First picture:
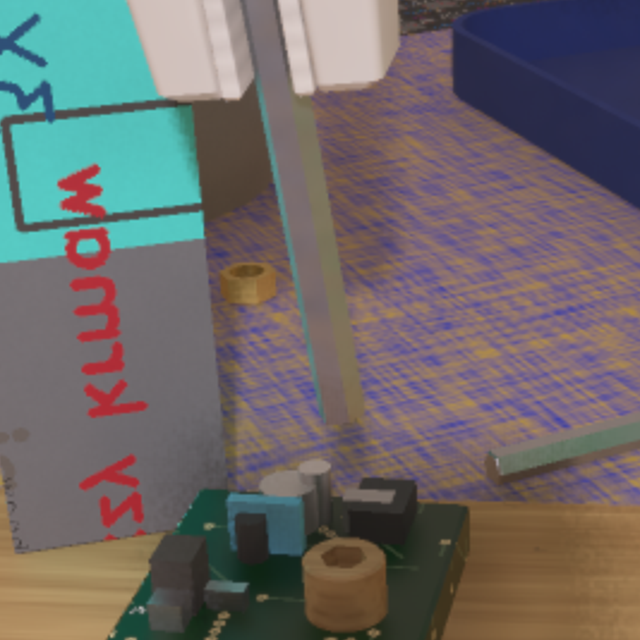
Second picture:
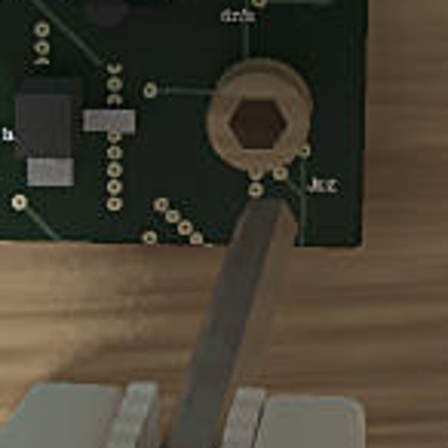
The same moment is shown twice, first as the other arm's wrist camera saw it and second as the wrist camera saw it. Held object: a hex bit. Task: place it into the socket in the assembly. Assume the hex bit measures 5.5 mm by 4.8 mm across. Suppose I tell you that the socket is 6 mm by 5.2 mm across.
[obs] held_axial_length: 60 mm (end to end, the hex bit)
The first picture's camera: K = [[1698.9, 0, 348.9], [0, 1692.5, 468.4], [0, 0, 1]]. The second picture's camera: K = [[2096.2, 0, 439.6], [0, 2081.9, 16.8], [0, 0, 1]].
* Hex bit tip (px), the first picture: (343, 415)
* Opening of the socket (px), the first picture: (343, 557)
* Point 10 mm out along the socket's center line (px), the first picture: (339, 485)
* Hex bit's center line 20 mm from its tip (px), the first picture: (314, 259)
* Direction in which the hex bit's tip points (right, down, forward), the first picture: [0.15, 0.83, 0.54]
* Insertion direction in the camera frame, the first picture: [0.05, 0.89, 0.46]
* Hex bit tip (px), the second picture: (268, 222)
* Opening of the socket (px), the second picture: (257, 123)
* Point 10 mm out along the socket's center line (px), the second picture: (253, 149)
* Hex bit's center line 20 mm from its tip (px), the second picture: (237, 321)
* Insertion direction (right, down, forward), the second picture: [-0.04, -0.19, 0.98]
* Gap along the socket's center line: 21.2 mm
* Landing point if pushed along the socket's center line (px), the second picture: (277, 161)
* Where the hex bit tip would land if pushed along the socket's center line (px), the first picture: (352, 574)

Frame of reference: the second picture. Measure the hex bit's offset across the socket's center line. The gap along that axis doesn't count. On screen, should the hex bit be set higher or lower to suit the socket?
higher

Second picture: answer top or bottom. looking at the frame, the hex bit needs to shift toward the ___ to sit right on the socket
top

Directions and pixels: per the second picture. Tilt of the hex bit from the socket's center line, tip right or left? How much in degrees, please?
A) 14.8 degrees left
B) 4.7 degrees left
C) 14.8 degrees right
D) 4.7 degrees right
D

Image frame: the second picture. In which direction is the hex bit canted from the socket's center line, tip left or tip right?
Right

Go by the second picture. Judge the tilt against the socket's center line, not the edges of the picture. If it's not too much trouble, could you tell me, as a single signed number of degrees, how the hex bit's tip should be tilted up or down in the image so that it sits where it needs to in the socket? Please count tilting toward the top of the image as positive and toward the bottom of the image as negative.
-6.7°

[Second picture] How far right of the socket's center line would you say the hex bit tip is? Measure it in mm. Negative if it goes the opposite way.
1.8

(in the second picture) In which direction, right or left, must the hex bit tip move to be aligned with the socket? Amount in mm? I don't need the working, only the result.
1.8 mm left

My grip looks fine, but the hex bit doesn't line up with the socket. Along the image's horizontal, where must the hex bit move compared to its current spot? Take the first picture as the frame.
To the left of it.
